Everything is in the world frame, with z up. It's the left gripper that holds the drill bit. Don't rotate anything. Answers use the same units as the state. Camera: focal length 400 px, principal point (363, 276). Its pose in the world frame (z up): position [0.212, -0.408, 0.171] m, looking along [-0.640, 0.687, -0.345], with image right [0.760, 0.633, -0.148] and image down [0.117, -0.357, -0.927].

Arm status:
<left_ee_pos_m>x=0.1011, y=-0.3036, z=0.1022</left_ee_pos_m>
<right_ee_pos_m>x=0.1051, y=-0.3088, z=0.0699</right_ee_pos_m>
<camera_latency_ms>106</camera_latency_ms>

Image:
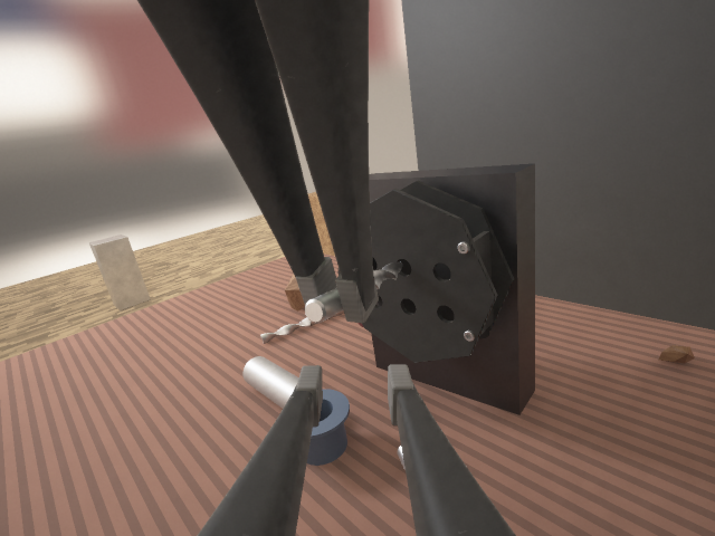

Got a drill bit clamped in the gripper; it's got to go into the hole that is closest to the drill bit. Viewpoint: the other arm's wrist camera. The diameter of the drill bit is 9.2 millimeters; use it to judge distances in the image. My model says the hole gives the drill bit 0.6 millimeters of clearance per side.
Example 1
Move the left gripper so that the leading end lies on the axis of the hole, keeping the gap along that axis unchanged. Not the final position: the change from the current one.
x=0.0031, y=0.0000, z=0.0005
